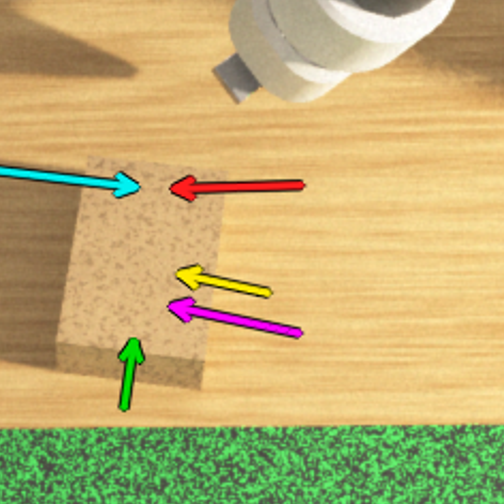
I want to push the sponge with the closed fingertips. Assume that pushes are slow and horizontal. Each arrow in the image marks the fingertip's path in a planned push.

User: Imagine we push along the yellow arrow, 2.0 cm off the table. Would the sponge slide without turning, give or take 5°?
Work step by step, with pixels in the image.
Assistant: The push goes from (267, 292) to (180, 274).
In the image, it goes mostly left.
The center of mass is at (143, 270). Projected to the push's height, it's at (144, 263).
The push's line passes through the center of mass.
Pushing left, through the center of mass, slides it with almost no turn.
Answer: Yes
